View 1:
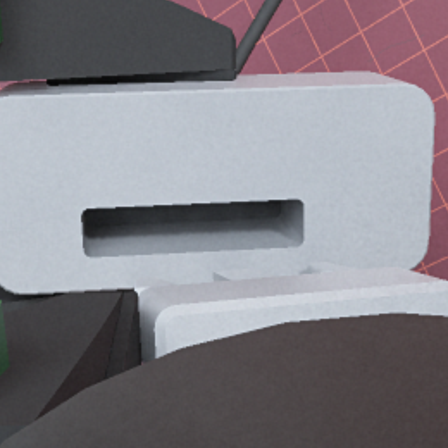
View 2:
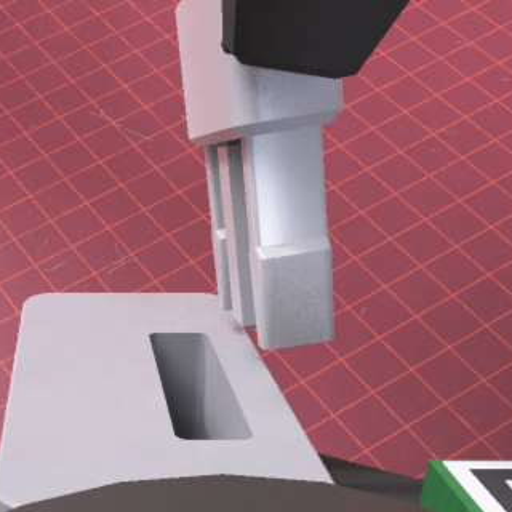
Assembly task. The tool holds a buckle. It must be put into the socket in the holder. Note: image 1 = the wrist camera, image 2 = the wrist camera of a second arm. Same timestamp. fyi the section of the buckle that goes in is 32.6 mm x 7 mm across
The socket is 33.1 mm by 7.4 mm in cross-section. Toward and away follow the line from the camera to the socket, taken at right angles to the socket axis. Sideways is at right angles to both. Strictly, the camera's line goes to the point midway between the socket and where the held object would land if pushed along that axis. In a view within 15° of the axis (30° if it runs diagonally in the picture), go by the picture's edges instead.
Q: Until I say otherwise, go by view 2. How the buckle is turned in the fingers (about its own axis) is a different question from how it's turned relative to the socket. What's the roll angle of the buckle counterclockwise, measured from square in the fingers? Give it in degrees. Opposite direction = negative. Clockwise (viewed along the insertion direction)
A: 2

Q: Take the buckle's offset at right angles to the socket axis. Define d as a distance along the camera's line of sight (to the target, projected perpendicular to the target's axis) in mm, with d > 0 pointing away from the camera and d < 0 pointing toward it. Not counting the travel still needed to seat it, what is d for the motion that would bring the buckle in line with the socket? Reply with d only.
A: -6.7

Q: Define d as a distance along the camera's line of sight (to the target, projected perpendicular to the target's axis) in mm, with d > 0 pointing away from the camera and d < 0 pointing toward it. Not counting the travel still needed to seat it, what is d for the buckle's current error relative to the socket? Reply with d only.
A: 6.7

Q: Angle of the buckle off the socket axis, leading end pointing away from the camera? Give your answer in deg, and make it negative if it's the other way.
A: -6

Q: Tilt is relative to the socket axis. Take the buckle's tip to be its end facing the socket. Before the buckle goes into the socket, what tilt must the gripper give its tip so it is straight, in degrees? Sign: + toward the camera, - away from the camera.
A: -6°

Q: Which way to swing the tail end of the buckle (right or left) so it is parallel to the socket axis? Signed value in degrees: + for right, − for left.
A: 10

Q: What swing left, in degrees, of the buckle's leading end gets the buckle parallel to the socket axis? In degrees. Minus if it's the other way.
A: 10
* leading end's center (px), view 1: [234, 292]
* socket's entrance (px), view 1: [194, 228]
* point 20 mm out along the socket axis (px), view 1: [209, 264]
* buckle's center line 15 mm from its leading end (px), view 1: [264, 308]
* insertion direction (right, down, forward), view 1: [-0.13, -0.31, 0.94]
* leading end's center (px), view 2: [269, 321]
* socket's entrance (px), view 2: [193, 378]
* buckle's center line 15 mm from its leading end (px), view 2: [258, 182]
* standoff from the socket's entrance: 4.9 mm
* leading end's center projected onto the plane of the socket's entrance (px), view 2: [265, 362]
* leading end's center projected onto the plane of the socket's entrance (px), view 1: [230, 283]
